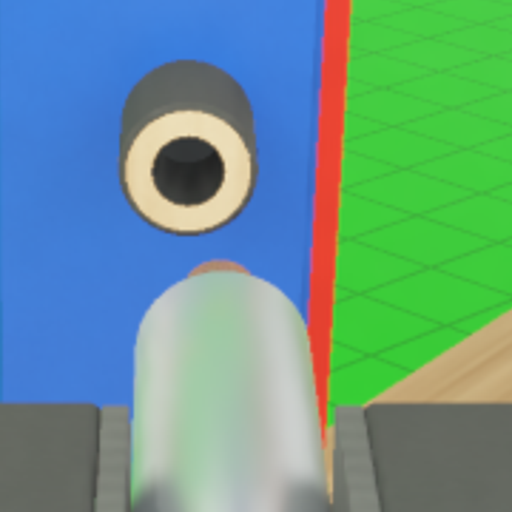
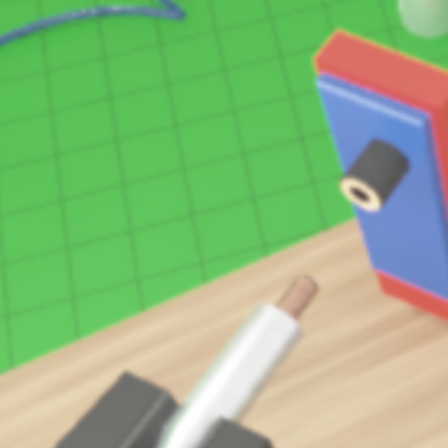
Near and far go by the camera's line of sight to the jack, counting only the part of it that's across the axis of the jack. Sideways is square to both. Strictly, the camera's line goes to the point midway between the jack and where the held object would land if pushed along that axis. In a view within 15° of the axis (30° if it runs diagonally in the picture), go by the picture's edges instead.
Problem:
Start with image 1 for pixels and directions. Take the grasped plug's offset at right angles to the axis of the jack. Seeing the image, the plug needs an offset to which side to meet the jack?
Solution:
The left
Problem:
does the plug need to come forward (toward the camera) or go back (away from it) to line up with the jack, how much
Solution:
forward, 1.2 mm
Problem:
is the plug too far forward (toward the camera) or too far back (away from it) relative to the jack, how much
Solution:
too far back, 1.2 mm
